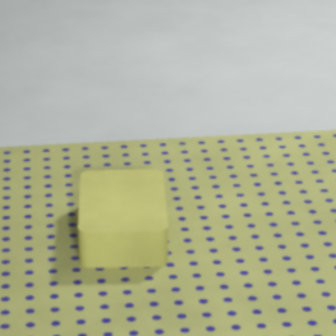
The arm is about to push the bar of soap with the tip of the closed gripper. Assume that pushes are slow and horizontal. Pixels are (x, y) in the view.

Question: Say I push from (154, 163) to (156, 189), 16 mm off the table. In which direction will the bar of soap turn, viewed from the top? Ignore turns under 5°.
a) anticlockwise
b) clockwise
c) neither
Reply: b
